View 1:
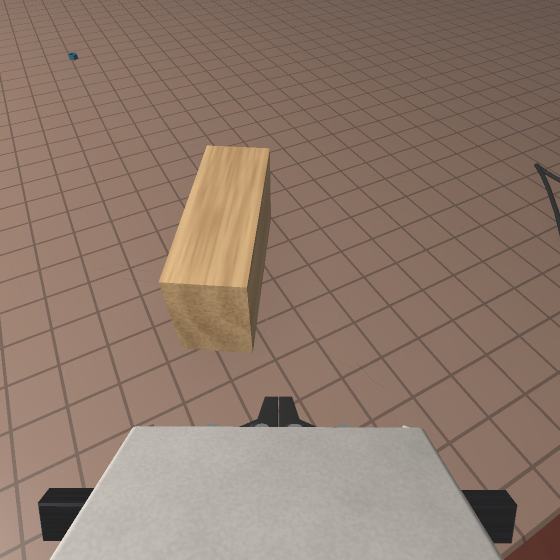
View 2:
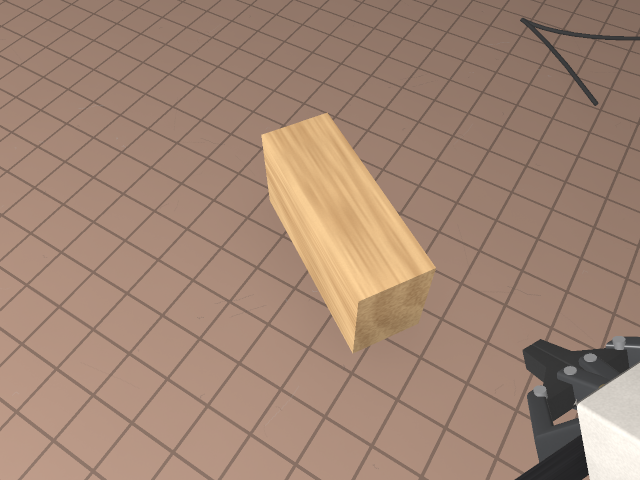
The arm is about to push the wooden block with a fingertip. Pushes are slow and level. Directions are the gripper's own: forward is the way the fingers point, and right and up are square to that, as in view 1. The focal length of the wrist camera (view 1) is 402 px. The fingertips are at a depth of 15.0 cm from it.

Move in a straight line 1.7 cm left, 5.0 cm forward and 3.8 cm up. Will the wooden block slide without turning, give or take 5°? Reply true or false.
true
